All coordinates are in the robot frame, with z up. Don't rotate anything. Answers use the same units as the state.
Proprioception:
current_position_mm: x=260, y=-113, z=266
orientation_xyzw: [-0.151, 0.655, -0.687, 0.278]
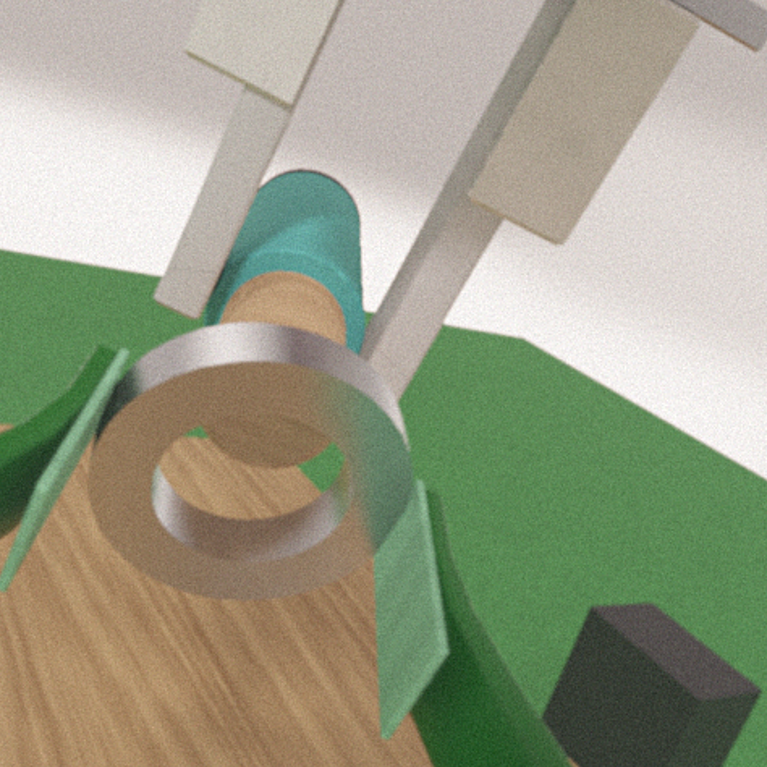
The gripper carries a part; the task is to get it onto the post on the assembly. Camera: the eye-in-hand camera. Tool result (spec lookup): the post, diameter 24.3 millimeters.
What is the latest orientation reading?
[-0.151, 0.655, -0.687, 0.278]

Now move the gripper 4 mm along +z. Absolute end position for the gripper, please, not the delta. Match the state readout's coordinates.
x=260, y=-113, z=270
